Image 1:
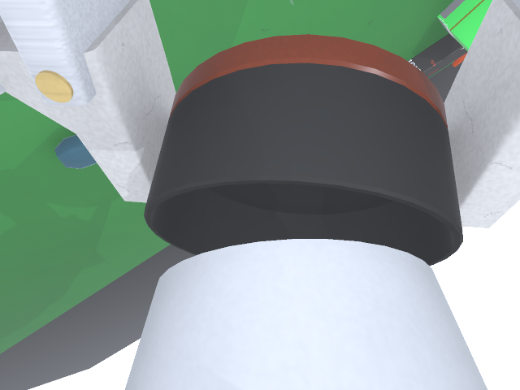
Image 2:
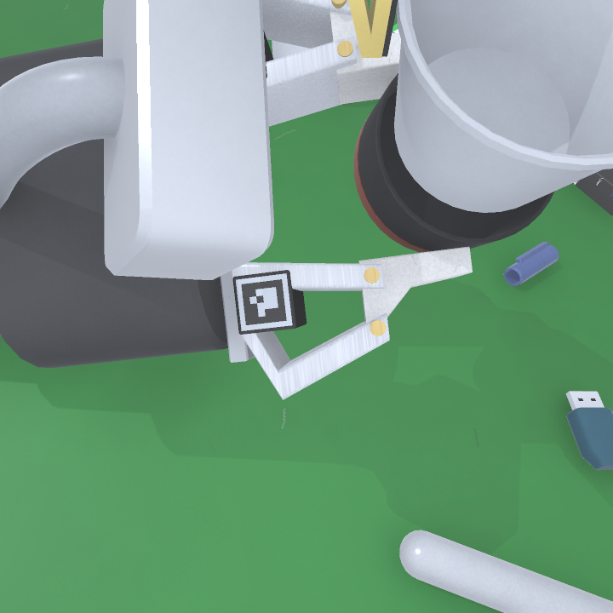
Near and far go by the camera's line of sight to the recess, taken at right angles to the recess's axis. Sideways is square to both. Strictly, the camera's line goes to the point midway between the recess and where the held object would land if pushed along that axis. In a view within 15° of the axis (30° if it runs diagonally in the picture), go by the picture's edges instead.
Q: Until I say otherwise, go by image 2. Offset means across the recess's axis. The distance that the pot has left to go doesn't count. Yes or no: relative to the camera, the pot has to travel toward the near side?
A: No
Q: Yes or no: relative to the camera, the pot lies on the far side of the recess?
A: No
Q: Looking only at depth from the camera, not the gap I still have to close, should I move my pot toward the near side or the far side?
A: Toward the far side.
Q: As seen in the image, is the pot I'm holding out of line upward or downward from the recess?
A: upward
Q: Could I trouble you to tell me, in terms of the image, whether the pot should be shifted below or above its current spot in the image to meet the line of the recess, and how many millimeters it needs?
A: Below, 1.6 mm
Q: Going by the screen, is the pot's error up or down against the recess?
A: The error is up on the screen.
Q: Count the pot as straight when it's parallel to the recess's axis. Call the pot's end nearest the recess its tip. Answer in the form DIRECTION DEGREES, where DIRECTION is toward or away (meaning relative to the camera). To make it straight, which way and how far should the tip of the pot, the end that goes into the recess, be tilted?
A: toward 3.7
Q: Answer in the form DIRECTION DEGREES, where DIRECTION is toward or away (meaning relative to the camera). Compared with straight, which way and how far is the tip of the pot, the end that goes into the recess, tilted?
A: away 3.7
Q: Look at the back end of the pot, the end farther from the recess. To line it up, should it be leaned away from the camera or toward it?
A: Away
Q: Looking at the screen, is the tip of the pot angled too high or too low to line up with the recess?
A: Too low
